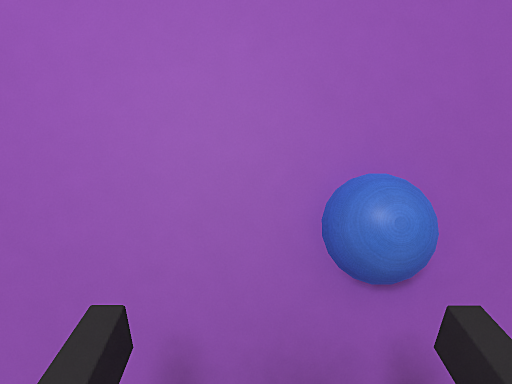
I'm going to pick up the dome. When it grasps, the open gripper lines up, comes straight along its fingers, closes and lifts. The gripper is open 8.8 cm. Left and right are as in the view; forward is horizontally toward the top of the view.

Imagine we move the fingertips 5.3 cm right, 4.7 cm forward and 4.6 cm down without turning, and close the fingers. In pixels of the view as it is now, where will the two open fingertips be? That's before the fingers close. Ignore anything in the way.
(293, 194) and (487, 195)

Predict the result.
It slips out of the fingers as they lift.

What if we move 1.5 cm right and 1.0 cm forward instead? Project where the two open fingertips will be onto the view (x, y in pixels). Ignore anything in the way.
(184, 292) and (487, 292)

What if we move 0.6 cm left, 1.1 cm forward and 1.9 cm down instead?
(135, 281) and (389, 282)

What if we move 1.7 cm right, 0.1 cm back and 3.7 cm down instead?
(207, 308) and (429, 308)

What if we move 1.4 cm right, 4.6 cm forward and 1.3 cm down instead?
(192, 180) and (442, 181)

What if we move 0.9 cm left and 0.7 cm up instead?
(84, 334) and (422, 334)

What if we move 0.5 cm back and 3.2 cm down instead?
(159, 324) and (393, 324)
